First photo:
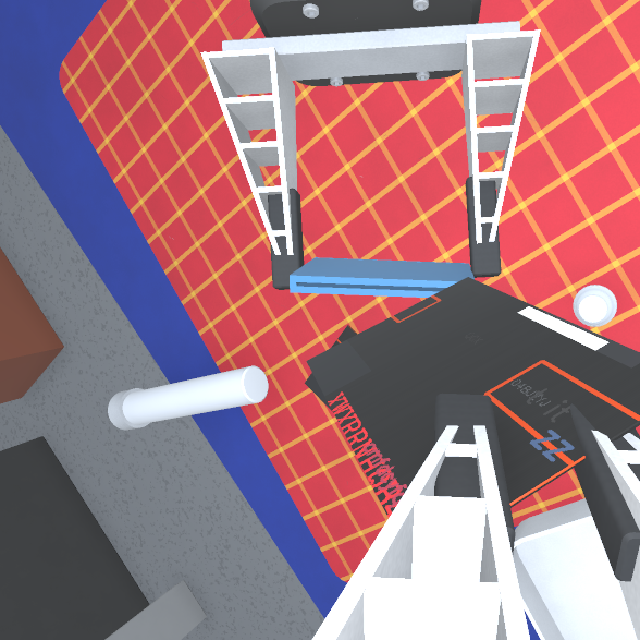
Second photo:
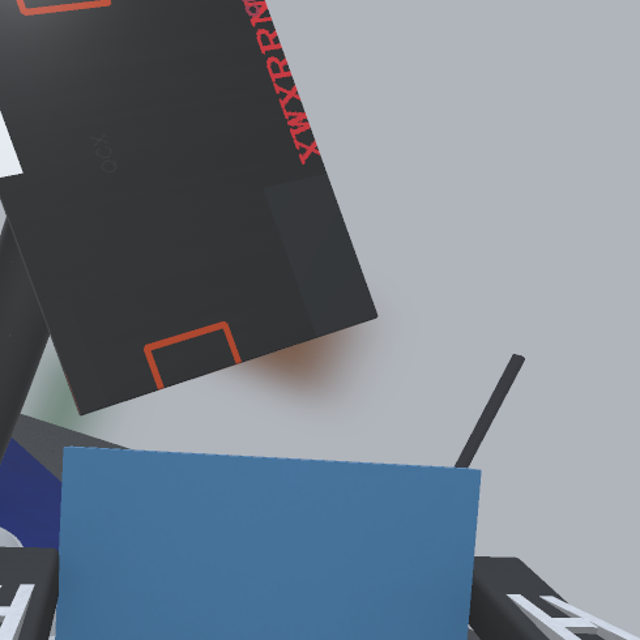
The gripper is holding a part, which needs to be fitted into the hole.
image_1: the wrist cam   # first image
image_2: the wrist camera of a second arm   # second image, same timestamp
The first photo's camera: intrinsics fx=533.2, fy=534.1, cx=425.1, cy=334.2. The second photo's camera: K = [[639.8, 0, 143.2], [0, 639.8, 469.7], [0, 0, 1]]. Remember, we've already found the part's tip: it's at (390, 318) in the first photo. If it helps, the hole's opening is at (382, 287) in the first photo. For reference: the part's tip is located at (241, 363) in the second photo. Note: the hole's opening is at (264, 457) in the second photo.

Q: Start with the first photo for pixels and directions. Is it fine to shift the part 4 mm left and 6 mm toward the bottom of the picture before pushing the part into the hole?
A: Not yet. That move goes the wrong way. Swing the part's rear end 23.2 degrees left, pivoting on its tip. Twist it 24.0 degrees clockwise, as seen from its rear end. Move the part 4 mm left and 6 mm toward the top of the picture. Then push it straight in.

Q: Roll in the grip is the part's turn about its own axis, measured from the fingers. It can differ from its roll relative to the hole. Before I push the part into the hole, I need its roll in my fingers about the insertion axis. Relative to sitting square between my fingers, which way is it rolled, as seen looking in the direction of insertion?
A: Counterclockwise

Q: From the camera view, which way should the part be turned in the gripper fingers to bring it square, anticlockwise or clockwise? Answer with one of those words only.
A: clockwise
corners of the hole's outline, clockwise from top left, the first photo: (299, 282), (465, 288), (465, 292), (299, 286)
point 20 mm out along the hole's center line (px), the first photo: (375, 302)
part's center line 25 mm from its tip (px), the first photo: (421, 344)
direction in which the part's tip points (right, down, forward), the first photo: [-0.37, -0.29, 0.88]
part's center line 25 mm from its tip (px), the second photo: (185, 210)
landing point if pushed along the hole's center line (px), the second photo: (235, 454)
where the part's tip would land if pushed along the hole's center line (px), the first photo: (394, 306)

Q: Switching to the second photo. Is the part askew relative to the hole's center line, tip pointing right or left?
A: right
